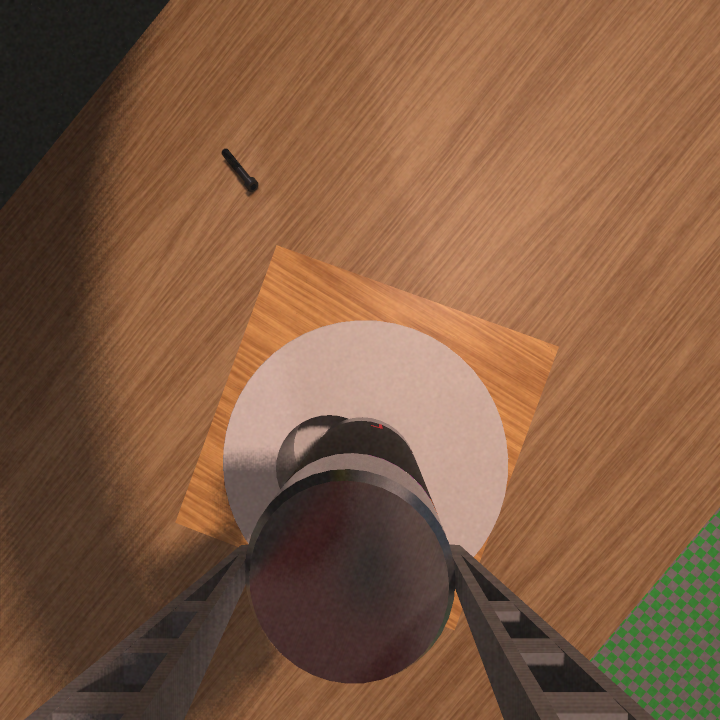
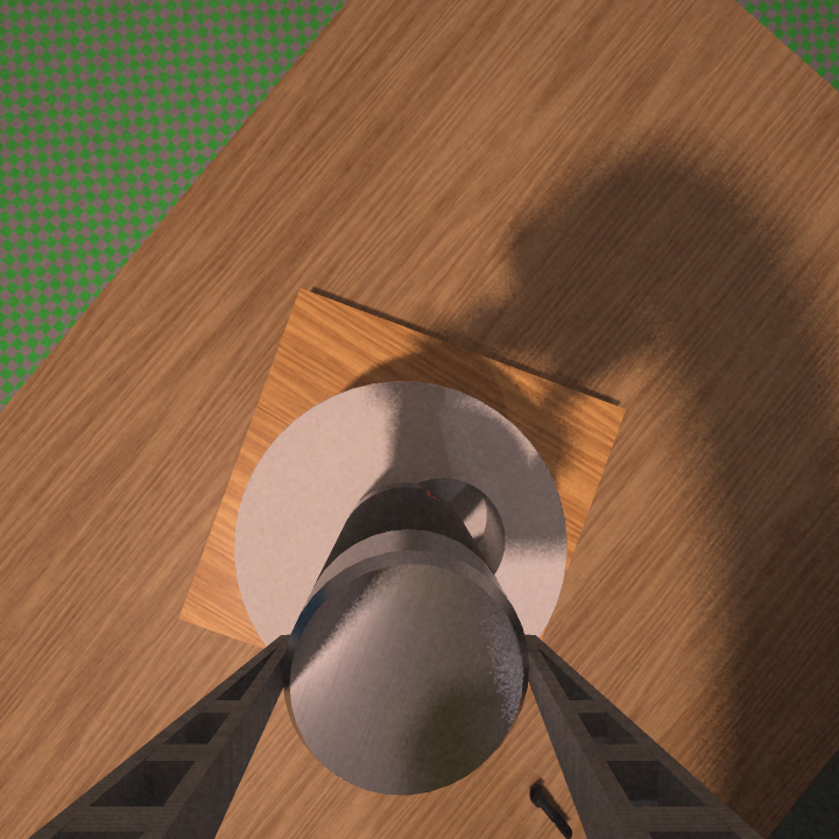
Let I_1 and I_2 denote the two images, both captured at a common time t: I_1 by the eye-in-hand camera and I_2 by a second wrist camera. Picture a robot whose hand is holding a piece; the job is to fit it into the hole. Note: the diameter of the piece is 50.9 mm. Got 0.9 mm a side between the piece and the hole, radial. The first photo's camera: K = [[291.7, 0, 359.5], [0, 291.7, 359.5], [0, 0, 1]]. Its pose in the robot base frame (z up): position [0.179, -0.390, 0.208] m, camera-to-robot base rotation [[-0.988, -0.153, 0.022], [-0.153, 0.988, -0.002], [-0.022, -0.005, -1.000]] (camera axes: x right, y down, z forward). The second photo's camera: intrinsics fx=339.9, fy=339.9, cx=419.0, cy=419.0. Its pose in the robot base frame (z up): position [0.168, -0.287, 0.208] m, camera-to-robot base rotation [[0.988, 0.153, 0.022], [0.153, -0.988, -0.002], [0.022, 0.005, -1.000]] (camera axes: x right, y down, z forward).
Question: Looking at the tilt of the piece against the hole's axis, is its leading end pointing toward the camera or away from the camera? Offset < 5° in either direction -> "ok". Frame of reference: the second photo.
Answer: ok

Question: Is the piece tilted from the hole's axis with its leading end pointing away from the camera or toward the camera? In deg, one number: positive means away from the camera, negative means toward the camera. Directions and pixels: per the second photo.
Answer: -1

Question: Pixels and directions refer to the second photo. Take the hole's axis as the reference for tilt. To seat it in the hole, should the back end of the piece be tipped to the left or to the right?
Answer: left

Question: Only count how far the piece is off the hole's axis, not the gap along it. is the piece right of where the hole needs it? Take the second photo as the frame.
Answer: no

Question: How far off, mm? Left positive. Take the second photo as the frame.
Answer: 16.3 mm
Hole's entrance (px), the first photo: [329, 468]
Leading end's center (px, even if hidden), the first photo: [362, 469]
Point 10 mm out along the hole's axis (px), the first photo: [326, 476]
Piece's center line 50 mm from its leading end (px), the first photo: [354, 526]
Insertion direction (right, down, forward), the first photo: [0.02, 0.01, 1.00]
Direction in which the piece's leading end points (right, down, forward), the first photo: [0.06, 0.01, 1.00]
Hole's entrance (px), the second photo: [442, 540]
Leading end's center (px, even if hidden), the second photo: [404, 542]
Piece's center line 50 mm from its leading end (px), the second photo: [406, 612]
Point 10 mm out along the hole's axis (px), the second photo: [445, 549]
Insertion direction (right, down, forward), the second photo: [-0.02, -0.01, 1.00]
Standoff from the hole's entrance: 1.1 mm
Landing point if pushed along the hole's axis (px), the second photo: [404, 541]
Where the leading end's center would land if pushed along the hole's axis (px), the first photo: [362, 468]

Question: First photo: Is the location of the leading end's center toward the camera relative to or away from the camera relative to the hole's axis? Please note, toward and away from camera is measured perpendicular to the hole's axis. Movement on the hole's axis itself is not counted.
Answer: Toward
